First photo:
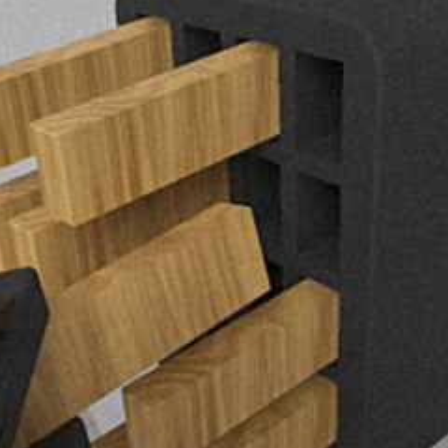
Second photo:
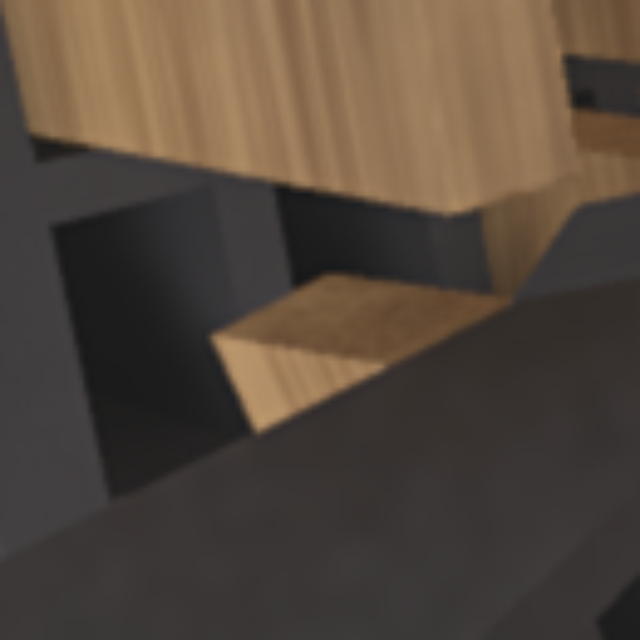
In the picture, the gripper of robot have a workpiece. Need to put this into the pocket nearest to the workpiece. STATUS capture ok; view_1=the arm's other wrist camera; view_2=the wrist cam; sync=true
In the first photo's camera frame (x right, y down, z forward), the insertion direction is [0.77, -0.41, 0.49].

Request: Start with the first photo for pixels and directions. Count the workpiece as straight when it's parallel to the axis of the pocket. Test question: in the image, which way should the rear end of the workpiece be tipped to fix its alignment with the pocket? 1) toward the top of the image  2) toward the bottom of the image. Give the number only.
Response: 1

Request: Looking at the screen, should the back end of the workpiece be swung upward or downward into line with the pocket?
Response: upward

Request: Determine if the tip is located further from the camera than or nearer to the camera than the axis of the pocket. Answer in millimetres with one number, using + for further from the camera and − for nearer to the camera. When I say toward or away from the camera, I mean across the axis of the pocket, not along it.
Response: -0.9

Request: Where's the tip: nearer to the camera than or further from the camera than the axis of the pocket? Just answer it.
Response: nearer

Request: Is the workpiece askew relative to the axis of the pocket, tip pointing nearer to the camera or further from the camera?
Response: nearer

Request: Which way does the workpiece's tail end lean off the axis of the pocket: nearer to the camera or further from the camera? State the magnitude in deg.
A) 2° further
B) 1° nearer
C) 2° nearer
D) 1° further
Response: A

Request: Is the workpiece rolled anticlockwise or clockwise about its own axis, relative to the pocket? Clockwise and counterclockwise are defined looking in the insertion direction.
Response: anticlockwise

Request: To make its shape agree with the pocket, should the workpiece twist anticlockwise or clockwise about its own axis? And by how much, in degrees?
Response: clockwise, 12°
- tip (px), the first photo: (246, 244)
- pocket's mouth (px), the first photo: (317, 223)
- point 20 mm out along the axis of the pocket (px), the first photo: (234, 268)
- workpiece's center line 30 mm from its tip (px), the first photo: (101, 332)
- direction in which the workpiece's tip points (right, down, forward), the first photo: [0.76, -0.46, 0.46]
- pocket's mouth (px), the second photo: (161, 341)
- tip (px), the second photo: (319, 417)
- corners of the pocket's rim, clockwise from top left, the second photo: (49, 225), (212, 183), (265, 449), (108, 501)
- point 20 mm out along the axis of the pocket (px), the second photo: (331, 390)
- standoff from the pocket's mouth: 16.3 mm
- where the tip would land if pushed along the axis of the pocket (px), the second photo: (183, 376)
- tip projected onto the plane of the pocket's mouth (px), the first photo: (314, 208)

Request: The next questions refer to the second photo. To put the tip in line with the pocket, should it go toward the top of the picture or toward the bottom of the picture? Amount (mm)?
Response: up, 1.6 mm

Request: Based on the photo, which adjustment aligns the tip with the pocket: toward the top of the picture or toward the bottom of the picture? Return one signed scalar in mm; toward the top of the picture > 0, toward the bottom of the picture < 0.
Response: 1.6

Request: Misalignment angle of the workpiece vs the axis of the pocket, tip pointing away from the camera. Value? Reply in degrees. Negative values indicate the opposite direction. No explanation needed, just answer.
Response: 2
